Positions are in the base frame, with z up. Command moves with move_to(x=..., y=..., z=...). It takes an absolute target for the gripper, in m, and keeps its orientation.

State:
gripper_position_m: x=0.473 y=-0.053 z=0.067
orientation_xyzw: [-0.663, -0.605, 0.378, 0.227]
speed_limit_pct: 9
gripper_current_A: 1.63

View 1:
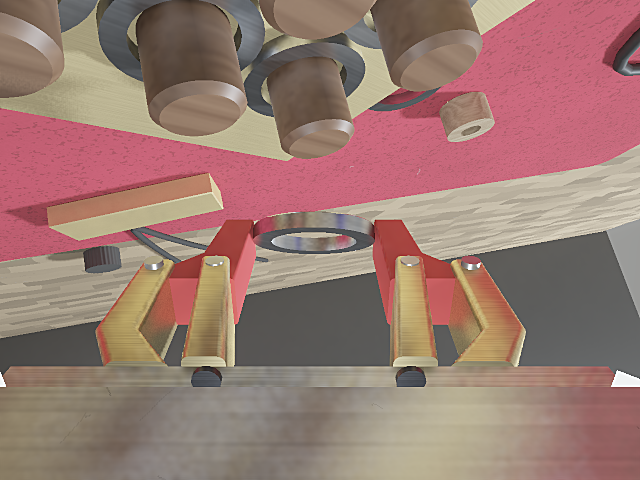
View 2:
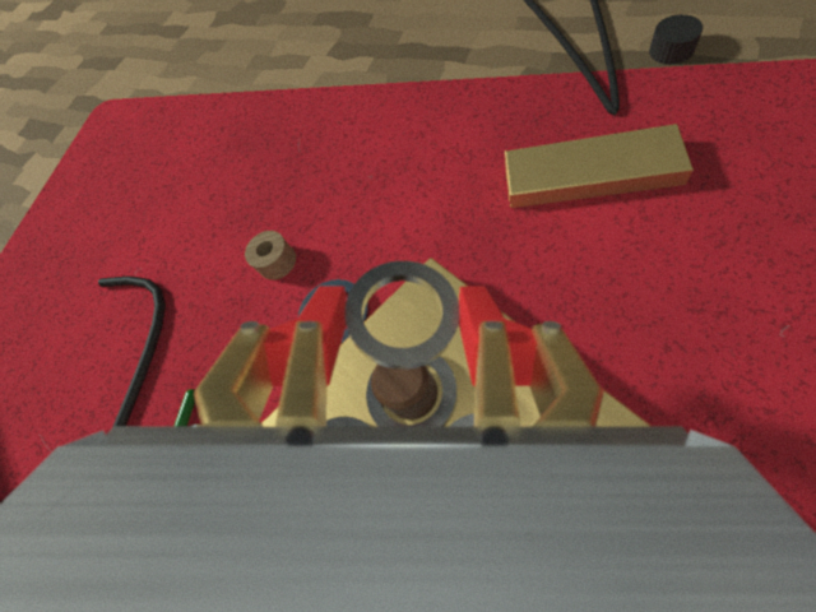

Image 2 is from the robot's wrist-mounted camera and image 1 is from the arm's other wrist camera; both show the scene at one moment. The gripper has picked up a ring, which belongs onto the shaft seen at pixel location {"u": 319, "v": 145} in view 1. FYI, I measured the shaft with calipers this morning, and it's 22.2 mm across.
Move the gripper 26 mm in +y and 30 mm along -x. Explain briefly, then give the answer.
Now at x=0.473 y=-0.053 z=0.067
Move by x=-0.030 y=0.026 z=0.000
x: 0.473 - 0.030 = 0.443
y: -0.053 + 0.026 = -0.027
z: 0.067 + 0.000 = 0.067
Answer: move_to(x=0.443, y=-0.027, z=0.067)
